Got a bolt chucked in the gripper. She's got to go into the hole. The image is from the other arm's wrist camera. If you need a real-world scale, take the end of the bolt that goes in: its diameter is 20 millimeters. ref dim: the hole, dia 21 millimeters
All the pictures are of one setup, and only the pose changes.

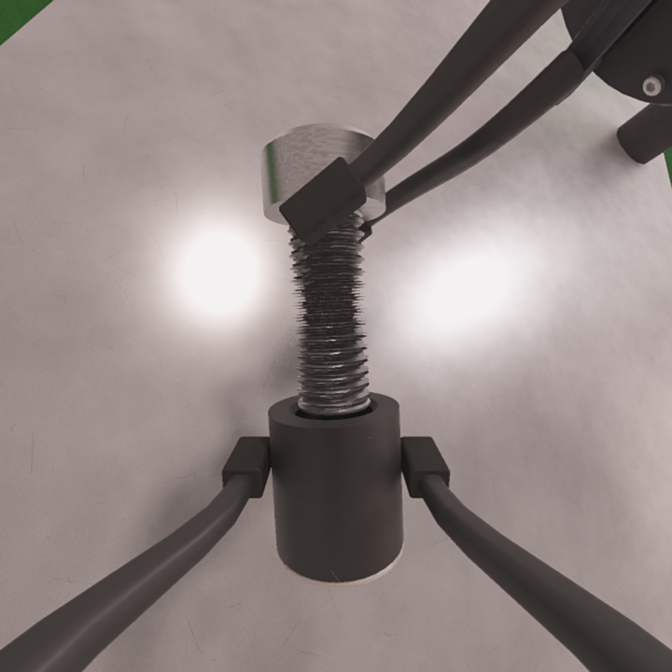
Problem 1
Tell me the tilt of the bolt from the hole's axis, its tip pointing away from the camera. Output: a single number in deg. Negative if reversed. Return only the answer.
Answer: 0
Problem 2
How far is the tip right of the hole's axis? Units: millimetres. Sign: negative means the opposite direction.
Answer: 0
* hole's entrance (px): [333, 405]
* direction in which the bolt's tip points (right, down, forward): [0.05, 1.00, 0.08]

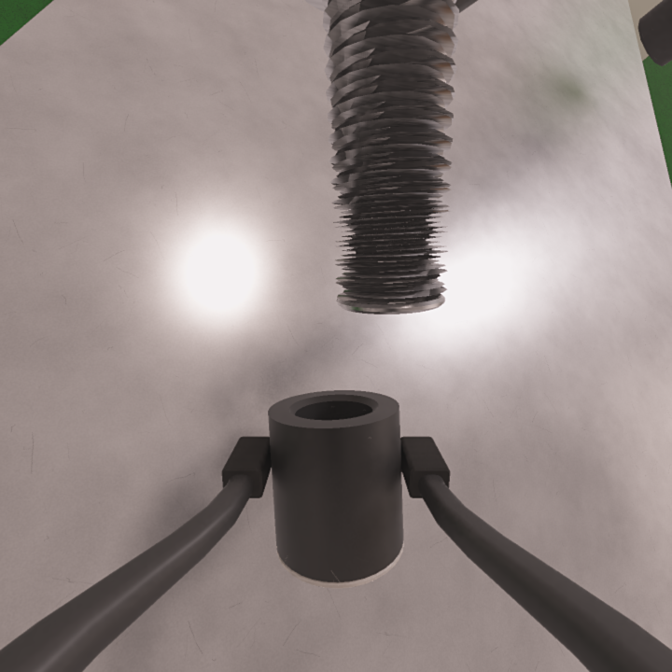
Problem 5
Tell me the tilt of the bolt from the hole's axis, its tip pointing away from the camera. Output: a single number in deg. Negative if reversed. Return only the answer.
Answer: 11
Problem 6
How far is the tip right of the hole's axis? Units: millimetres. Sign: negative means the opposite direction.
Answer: 13
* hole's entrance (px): [333, 405]
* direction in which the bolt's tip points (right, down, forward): [0.05, 0.96, 0.27]

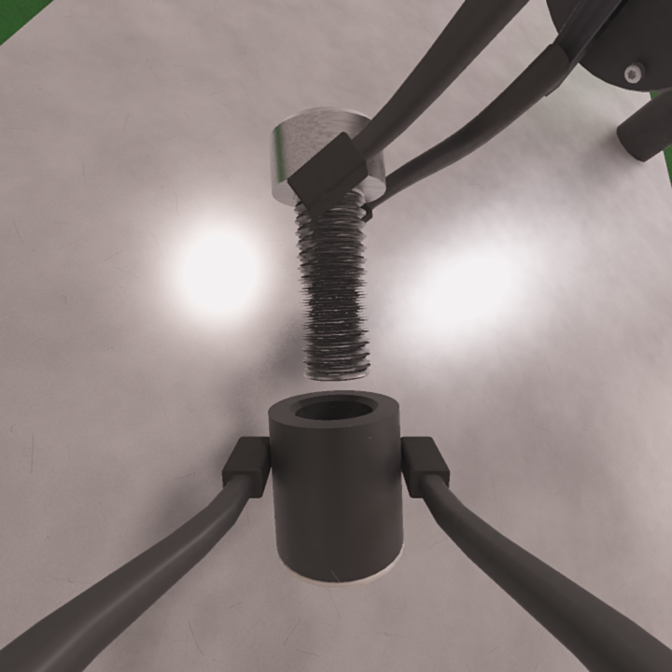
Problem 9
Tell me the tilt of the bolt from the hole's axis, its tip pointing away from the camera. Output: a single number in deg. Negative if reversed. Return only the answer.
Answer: 0
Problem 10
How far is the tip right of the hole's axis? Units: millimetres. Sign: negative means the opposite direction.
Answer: 1
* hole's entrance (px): [333, 405]
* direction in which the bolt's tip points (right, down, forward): [0.05, 1.00, 0.08]
